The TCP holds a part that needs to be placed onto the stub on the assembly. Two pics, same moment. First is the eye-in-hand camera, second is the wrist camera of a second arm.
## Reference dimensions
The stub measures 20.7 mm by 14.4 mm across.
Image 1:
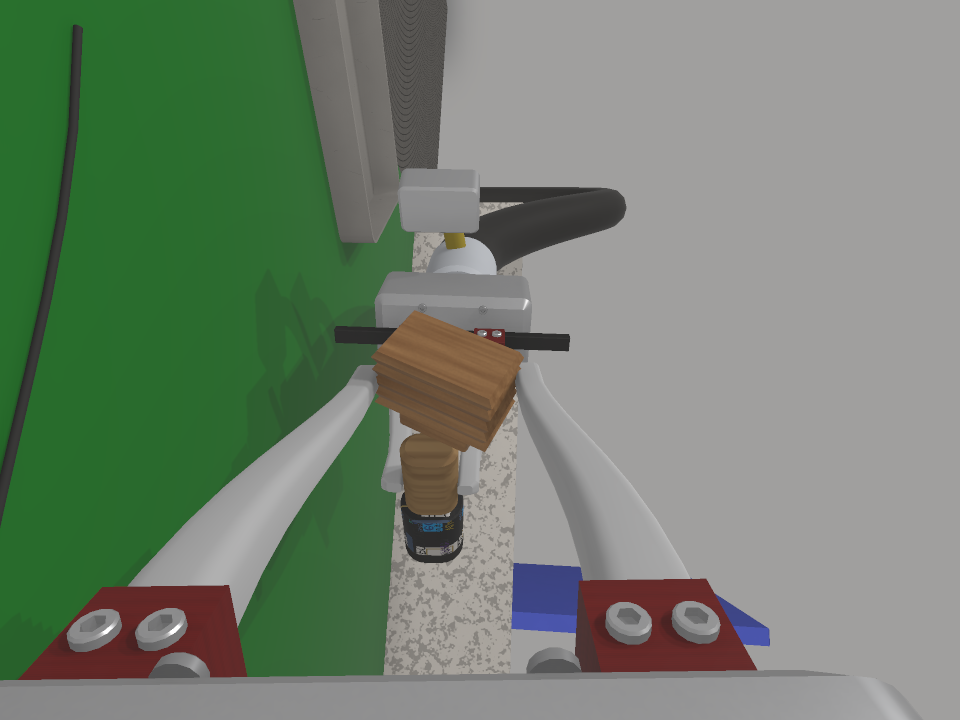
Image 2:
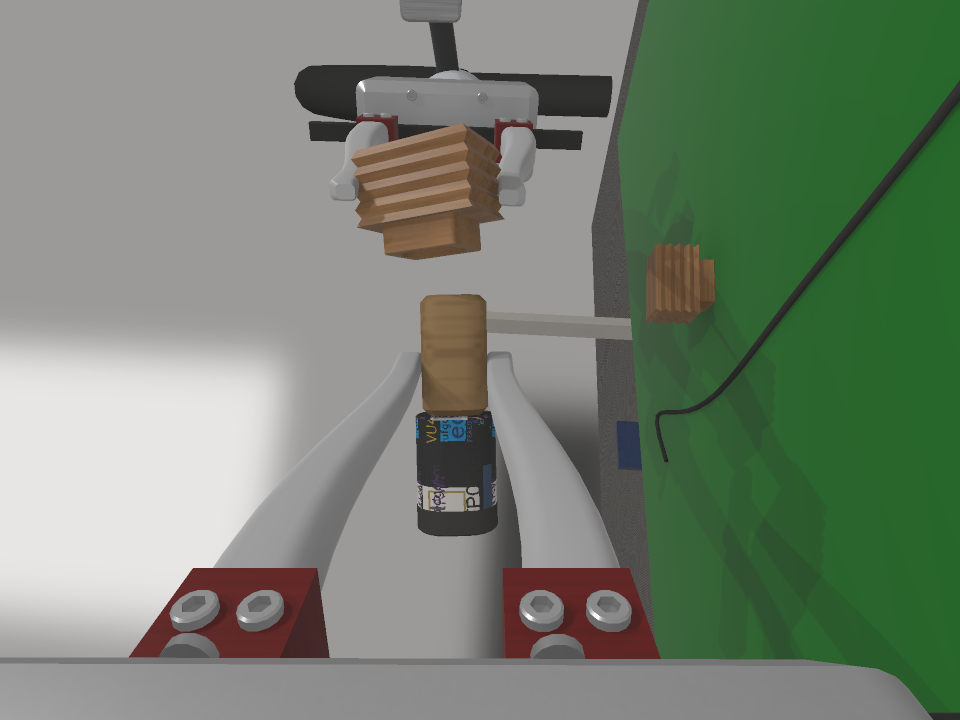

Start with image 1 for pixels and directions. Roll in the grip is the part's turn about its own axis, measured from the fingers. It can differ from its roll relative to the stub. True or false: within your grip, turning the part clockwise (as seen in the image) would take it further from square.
True

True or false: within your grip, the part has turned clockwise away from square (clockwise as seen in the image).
True

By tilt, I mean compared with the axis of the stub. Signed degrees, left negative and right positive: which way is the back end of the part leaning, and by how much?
+3°

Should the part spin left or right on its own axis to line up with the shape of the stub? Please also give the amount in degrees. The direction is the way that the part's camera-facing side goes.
26 degrees right

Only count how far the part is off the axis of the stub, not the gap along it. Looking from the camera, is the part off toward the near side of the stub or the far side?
Far side

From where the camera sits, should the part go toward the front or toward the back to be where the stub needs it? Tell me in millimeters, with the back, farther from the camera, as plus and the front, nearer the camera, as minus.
-1.7 mm

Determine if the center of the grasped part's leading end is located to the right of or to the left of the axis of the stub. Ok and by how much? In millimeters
5.8 mm right

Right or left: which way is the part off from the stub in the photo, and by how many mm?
Right, 5.8 mm

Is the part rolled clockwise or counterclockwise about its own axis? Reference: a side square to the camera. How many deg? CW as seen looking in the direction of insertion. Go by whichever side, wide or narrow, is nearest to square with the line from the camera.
26 degrees clockwise

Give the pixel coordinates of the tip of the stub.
(428, 446)

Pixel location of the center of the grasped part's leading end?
(444, 418)

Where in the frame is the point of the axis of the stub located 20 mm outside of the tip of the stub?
(426, 410)

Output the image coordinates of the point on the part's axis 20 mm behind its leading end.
(447, 378)

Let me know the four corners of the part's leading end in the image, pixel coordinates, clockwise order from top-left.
(426, 386), (489, 414), (465, 453), (398, 423)

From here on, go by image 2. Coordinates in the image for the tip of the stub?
(453, 295)

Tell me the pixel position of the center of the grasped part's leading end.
(433, 252)

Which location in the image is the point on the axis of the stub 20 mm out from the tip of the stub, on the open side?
(451, 231)

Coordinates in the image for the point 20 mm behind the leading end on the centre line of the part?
(428, 187)

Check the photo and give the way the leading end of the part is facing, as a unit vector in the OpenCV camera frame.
[0.07, 1.00, 0.05]

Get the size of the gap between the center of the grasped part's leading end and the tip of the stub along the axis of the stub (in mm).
13.1

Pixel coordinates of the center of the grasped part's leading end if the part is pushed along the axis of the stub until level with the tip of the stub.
(434, 295)

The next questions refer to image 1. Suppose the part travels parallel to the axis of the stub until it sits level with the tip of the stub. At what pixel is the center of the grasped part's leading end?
(445, 441)
